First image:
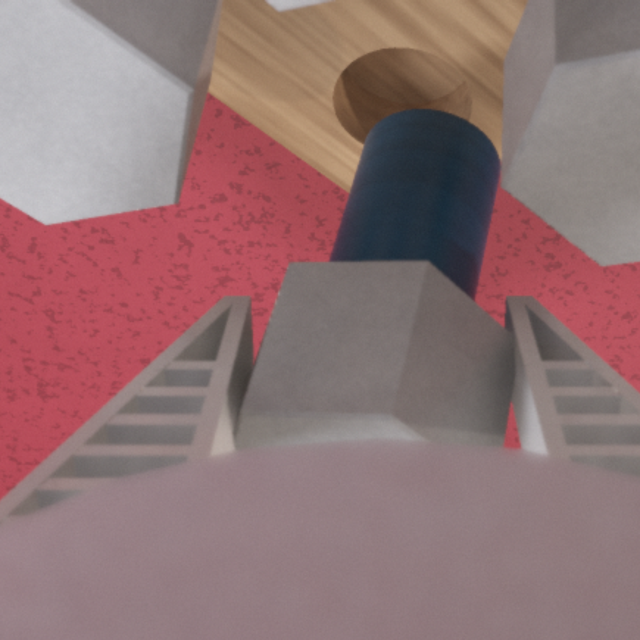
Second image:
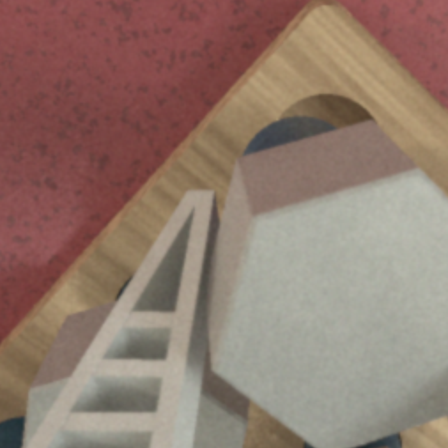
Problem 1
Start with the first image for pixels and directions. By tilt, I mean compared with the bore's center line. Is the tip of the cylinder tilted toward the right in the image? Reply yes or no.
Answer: yes
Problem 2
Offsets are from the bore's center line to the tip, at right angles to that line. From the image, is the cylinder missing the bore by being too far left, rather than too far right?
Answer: No
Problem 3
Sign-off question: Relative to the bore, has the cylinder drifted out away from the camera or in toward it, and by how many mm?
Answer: In toward the camera, 0.7 mm
